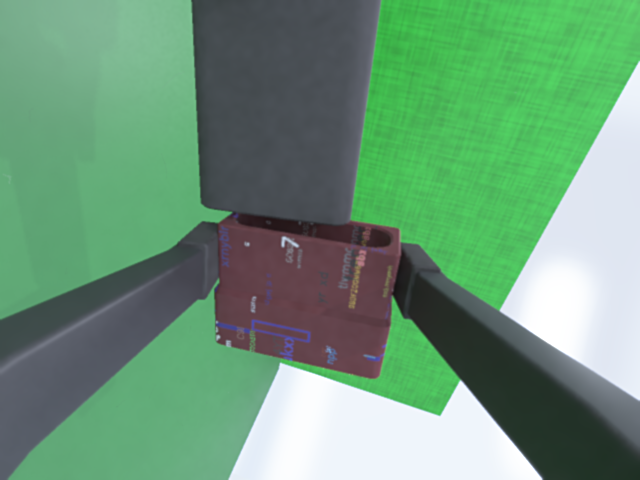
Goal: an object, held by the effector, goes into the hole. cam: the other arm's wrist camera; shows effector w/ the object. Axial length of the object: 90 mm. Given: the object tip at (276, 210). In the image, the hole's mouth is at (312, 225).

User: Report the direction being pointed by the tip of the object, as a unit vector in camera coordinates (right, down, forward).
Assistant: [-0.10, 0.91, 0.41]
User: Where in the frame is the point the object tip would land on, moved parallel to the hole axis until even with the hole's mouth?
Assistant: (275, 218)
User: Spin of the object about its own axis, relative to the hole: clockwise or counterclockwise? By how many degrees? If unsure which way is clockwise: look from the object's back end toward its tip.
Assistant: counterclockwise, 5°
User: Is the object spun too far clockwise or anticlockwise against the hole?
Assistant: anticlockwise
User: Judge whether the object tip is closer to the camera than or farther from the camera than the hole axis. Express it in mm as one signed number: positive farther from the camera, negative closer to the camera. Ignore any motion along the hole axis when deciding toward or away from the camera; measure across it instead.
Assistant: 3.9
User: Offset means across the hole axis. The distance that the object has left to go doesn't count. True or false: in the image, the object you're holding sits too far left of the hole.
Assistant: True
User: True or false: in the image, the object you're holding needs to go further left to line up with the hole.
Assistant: False
